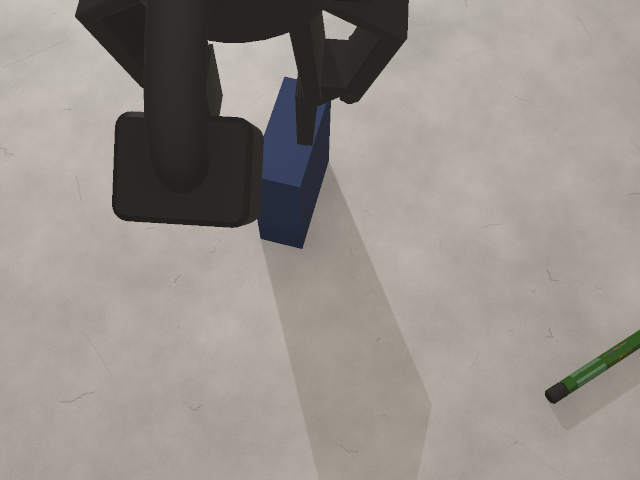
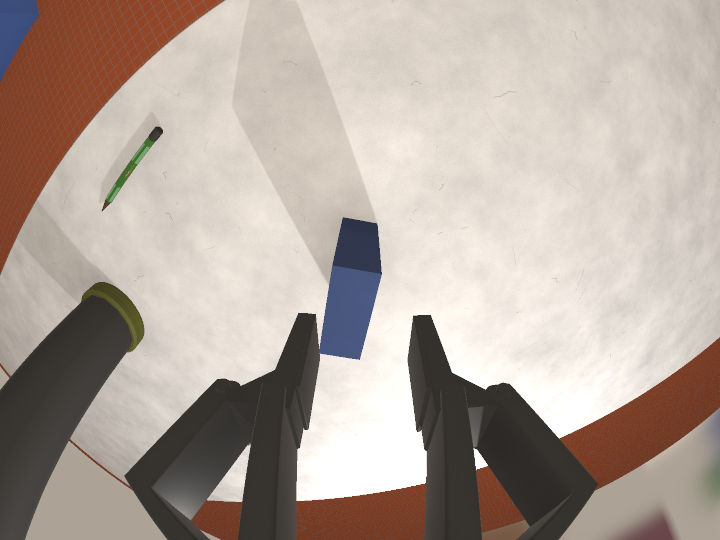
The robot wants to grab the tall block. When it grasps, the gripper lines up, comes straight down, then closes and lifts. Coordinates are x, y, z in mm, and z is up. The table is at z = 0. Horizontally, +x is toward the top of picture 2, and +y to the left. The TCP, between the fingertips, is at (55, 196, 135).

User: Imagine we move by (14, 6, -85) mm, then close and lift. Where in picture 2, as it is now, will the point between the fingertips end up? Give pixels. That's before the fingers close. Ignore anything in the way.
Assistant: (355, 227)

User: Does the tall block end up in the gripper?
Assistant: No.

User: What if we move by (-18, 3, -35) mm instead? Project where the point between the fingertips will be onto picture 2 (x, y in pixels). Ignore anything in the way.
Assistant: (359, 321)

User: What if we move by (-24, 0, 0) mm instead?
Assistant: (363, 379)
